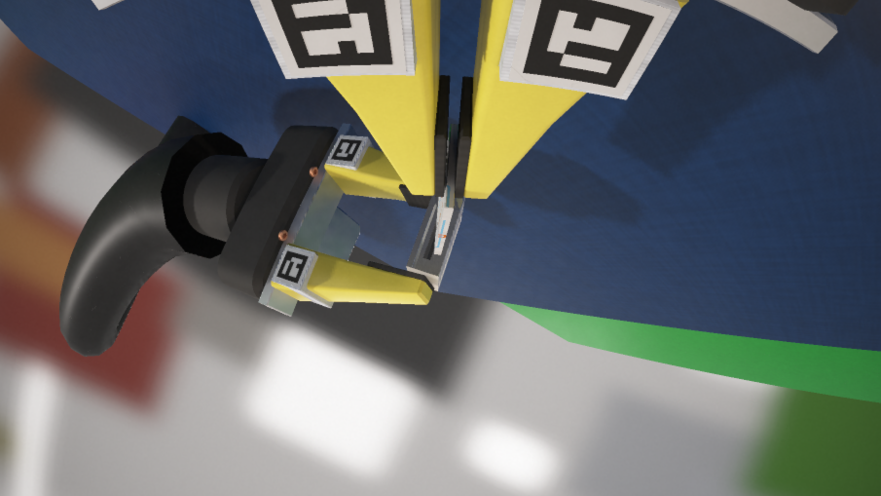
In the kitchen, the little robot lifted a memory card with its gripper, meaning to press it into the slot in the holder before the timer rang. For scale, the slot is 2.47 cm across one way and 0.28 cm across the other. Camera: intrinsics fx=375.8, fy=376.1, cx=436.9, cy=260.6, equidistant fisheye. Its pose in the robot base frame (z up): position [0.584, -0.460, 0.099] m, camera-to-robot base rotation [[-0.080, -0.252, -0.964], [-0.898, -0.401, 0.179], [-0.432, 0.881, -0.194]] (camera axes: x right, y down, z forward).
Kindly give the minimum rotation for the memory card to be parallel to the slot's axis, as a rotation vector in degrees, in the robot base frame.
[0, -2, 3]
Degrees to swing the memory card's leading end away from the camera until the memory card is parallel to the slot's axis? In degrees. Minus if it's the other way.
1
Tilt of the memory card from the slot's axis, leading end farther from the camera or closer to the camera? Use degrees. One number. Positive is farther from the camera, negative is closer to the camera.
-1
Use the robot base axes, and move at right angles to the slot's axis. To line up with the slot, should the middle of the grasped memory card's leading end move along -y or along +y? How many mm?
+y, 4 mm
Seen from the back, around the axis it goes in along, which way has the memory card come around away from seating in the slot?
Counterclockwise
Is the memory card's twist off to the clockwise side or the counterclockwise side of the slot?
counterclockwise
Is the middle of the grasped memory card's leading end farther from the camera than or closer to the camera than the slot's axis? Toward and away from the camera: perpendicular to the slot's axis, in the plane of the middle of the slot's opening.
closer
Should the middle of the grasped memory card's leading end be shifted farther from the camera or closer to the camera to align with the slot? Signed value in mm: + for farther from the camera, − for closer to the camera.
6
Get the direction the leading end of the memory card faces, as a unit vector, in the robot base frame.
[-0.99, 0.12, 0.12]
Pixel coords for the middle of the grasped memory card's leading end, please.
(440, 218)
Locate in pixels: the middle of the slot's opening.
(436, 229)
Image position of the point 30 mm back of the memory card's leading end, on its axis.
(451, 167)
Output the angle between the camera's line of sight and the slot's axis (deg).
22°
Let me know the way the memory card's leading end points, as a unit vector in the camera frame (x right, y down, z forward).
[-0.08, 0.30, 0.95]
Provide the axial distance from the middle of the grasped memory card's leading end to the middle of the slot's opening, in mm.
25 mm
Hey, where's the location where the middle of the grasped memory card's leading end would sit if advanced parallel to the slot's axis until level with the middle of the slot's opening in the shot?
(438, 245)
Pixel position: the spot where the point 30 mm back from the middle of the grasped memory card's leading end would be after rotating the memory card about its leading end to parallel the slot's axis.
(442, 167)
